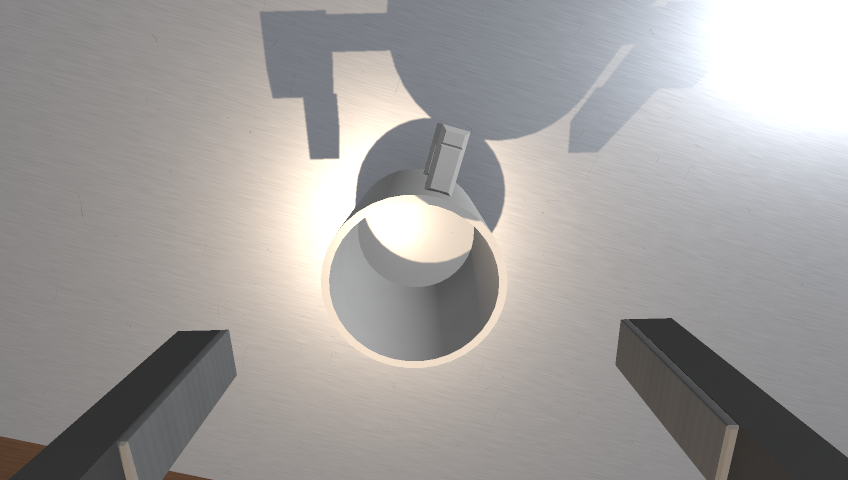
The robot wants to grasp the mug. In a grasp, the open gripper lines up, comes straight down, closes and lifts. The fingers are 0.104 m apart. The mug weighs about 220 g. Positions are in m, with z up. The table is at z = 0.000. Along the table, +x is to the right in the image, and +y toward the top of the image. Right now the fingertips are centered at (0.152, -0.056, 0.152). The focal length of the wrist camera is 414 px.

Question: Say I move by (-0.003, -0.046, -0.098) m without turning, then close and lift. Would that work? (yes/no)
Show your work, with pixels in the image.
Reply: Open fingertips: (319, 329) and (516, 323)
Their height above the table: 0.054 m
Way in: clear.
The fingers overlap it by 0.035 m from their tips.
They meet a corner or a slope.
That's too steep for friction to hold.
Answer: no

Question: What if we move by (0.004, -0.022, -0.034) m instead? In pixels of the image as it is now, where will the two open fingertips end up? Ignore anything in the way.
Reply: (293, 354) and (577, 346)
